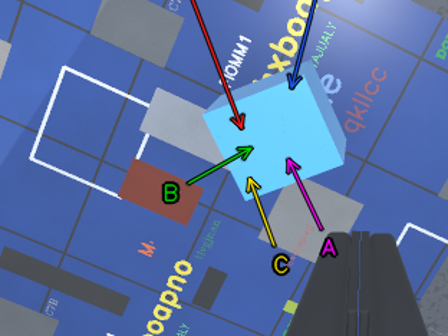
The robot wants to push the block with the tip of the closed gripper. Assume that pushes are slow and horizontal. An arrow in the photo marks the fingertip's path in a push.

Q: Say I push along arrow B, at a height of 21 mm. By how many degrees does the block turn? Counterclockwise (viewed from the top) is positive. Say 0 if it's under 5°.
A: 0
